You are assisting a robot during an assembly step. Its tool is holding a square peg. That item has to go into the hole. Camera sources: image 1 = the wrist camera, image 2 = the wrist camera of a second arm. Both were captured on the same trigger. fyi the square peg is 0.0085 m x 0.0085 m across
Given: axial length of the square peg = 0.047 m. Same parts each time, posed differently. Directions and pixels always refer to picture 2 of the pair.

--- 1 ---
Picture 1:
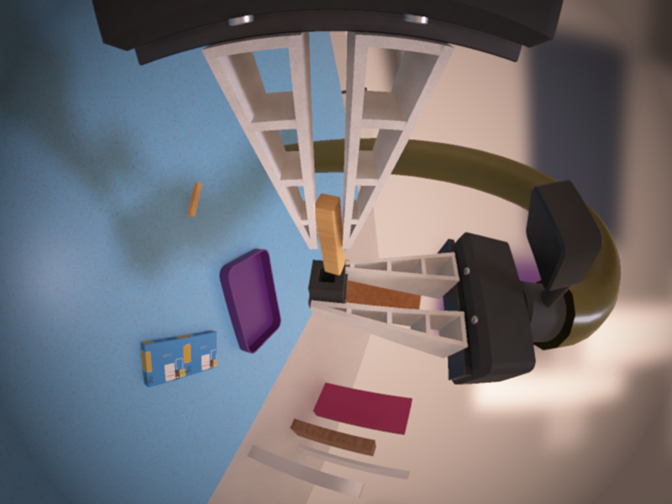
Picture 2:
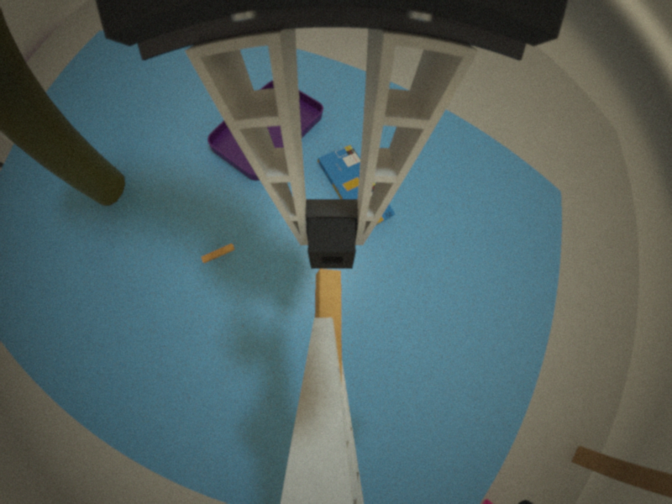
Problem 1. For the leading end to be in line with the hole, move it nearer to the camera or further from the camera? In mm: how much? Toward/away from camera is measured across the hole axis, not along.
further, 4 mm

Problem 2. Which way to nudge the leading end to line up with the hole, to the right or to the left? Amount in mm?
right, 1 mm

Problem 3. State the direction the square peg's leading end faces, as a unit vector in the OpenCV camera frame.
[0.00, -0.93, 0.38]

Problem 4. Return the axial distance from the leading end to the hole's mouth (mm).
7 mm

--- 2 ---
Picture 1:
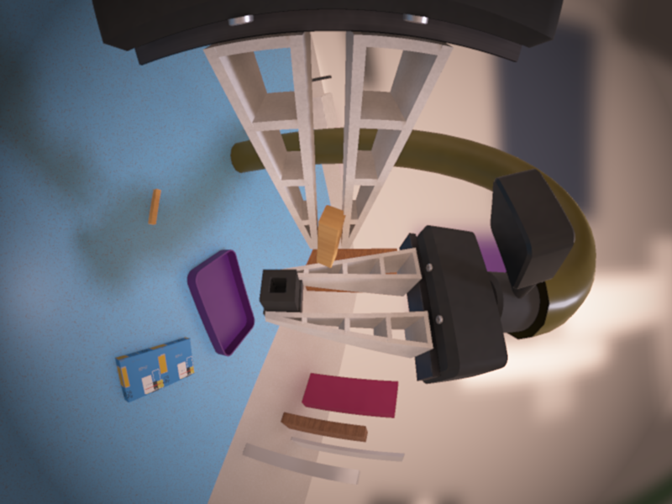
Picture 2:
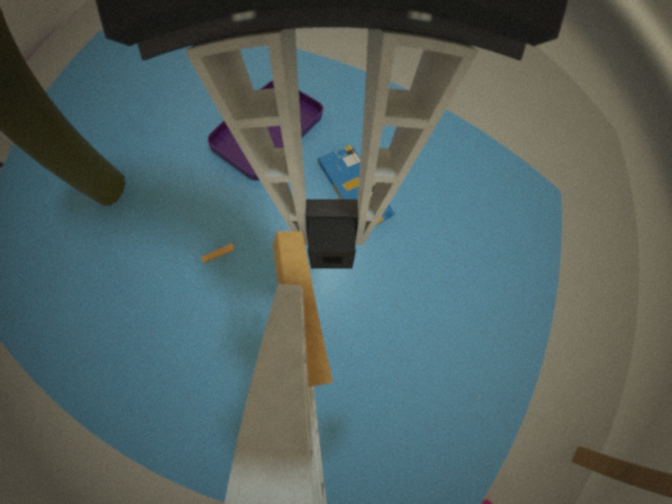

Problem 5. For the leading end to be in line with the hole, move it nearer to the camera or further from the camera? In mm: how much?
further, 24 mm

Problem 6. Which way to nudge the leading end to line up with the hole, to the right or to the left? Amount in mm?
right, 17 mm

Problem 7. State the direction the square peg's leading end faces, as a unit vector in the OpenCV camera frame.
[-0.21, -0.86, 0.46]

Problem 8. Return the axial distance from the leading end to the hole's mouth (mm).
2 mm
